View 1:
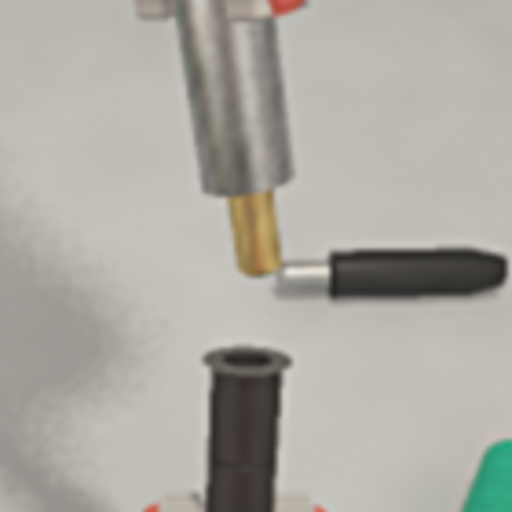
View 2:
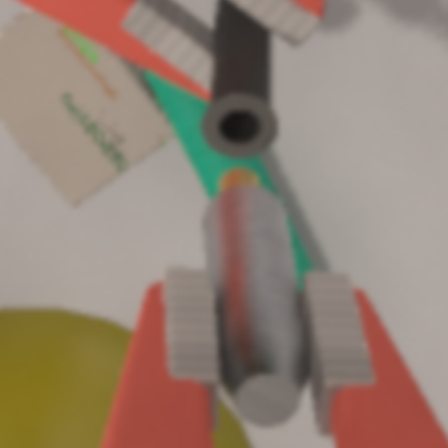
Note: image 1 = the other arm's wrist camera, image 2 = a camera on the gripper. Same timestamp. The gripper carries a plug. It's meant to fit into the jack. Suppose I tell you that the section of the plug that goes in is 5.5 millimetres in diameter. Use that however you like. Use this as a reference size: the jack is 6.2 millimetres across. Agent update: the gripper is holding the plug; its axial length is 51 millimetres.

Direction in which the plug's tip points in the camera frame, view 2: [0.04, -0.53, 0.85]
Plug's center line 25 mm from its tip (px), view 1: [231, 59]
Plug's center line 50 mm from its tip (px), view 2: [267, 394]
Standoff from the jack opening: 10.7 mm
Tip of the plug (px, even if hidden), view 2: [239, 183]
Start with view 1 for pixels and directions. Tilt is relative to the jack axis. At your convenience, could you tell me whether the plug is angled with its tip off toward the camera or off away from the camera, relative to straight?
Away
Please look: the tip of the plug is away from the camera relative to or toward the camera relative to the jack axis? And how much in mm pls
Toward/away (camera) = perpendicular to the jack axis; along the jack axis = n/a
Away, 1.3 mm
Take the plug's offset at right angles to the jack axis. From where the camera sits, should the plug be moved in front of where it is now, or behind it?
in front
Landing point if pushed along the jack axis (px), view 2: [240, 136]
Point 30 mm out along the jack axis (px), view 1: [259, 107]
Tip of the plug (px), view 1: [261, 272]
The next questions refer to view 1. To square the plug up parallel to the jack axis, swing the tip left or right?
Left
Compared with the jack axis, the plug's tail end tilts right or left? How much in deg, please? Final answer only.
Left, 10°
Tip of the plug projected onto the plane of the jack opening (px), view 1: [256, 357]
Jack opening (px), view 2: [239, 126]
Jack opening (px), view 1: [247, 360]
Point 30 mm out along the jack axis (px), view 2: [234, 265]
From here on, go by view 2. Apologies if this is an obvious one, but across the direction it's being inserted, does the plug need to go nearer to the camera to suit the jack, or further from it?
nearer
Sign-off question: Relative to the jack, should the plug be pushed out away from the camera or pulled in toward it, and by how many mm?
In toward the camera, 1.7 mm
